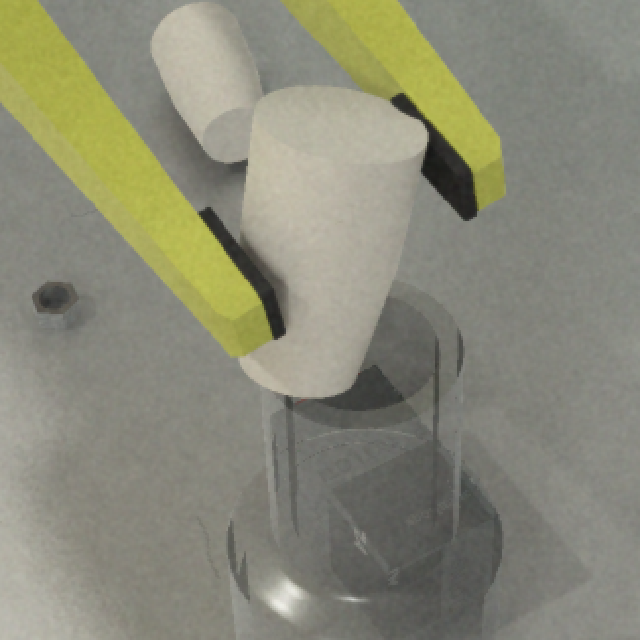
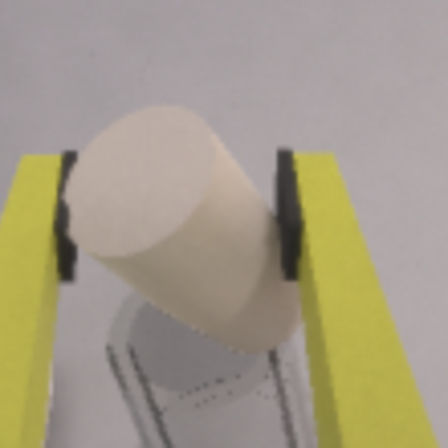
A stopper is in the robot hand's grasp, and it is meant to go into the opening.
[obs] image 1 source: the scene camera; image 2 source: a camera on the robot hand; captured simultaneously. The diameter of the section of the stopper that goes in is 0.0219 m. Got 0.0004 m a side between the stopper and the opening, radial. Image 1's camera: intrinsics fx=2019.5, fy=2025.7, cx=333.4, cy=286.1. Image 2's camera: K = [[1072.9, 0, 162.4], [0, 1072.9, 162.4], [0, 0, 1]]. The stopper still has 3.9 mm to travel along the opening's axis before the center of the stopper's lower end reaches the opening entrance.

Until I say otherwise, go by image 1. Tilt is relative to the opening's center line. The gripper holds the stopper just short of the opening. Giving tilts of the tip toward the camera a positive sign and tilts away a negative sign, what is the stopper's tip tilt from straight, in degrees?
+16°
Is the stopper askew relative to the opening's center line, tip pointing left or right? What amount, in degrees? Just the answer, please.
left, 11°
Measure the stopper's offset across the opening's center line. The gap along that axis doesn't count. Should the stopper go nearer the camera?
No
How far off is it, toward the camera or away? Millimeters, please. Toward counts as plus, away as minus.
+5.9 mm
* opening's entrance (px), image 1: [360, 350]
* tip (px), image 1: [298, 364]
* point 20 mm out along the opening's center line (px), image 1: [358, 251]
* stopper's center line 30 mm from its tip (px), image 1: [332, 174]
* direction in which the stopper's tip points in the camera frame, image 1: [-0.16, 0.86, 0.48]
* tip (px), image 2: [260, 303]
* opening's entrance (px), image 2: [197, 331]
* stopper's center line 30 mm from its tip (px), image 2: [164, 207]
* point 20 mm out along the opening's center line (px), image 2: [171, 247]
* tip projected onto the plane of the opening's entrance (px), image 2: [263, 319]
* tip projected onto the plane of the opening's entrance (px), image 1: [299, 383]
